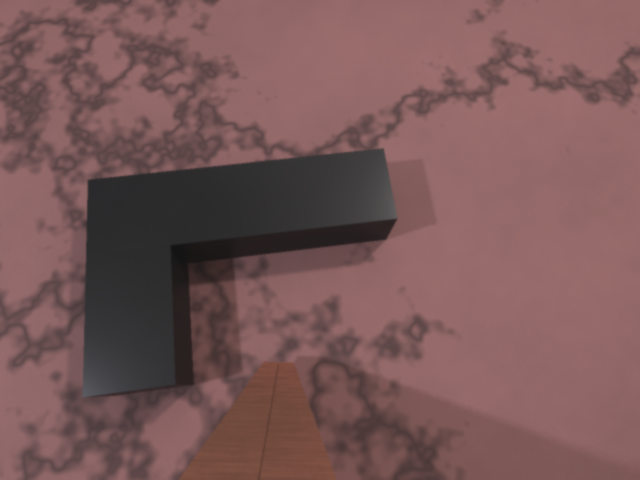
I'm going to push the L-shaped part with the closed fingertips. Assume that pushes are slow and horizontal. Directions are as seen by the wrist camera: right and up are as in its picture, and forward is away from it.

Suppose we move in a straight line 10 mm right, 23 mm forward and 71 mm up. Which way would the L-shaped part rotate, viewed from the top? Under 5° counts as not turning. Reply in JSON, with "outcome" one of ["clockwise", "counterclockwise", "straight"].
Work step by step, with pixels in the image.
The push goes from (278, 380) to (307, 189).
In the image, it goes mostly up.
The center of mass is at (216, 242).
The push's line passes right of the center of mass.
Pushing up, right of the center of mass, turns it counterclockwise.
Answer: {"outcome": "counterclockwise"}

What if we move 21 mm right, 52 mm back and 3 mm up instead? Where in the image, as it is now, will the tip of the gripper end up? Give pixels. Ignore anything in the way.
(345, 435)
